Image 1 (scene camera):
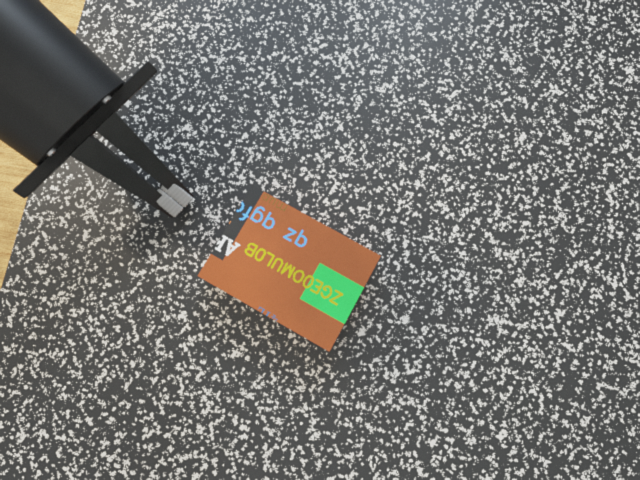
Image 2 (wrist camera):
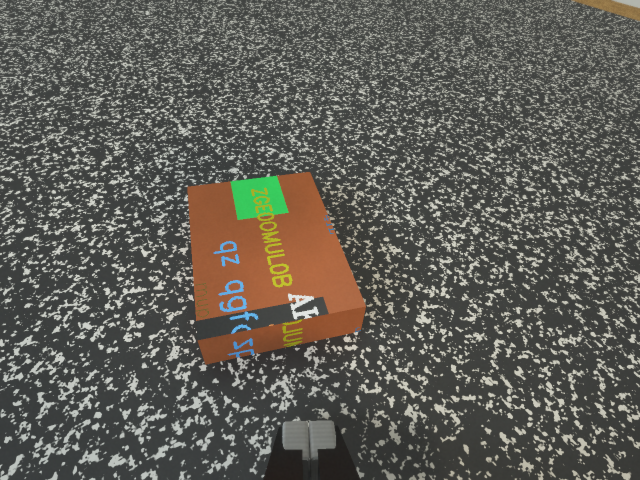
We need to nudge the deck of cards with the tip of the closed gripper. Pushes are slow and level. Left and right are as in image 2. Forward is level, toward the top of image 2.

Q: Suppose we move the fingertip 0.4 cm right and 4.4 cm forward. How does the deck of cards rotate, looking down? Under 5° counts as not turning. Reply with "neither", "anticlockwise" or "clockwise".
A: anticlockwise

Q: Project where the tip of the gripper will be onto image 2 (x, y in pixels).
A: [319, 312]

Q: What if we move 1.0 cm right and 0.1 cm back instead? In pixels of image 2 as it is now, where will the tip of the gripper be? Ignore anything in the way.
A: [340, 435]

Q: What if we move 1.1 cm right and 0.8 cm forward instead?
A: [343, 406]

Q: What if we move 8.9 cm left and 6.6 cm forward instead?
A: [98, 261]
